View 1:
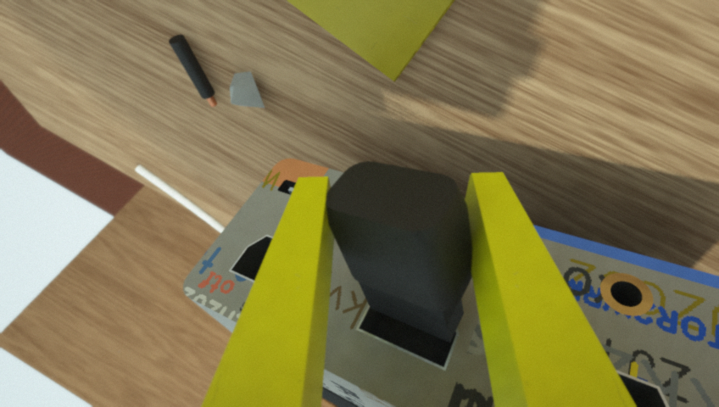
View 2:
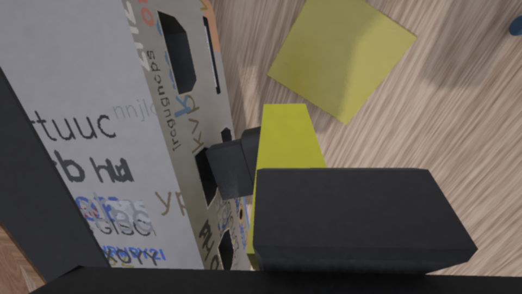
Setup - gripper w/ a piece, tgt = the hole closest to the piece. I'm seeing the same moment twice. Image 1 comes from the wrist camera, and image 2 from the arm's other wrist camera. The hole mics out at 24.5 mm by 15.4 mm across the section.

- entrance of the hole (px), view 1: (410, 320)
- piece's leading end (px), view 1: (420, 302)
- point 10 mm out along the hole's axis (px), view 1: (407, 306)
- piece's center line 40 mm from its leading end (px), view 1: (389, 197)
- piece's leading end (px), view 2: (218, 169)
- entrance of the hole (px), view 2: (209, 173)
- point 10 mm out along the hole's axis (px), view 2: (230, 173)
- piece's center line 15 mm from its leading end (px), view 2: (249, 163)
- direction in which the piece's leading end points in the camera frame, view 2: [-0.97, 0.21, 0.14]
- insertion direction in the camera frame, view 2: [-0.98, 0.04, 0.18]
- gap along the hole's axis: 2.4 mm
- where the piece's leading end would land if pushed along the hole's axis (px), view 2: (213, 169)
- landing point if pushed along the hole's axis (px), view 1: (420, 306)
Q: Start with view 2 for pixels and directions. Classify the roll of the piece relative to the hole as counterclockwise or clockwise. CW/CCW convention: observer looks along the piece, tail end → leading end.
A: clockwise
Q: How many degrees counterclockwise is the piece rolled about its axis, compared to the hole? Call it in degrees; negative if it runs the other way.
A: -3
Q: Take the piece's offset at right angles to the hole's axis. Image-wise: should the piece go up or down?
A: Down
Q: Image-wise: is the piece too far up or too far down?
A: Too far up
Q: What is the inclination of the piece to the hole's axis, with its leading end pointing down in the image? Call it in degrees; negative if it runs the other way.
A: 10
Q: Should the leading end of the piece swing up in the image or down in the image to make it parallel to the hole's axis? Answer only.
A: up
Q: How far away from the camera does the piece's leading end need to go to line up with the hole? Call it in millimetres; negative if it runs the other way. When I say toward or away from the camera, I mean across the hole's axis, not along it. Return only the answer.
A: -4.8
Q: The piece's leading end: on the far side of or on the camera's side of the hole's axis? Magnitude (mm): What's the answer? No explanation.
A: far side, 4.8 mm
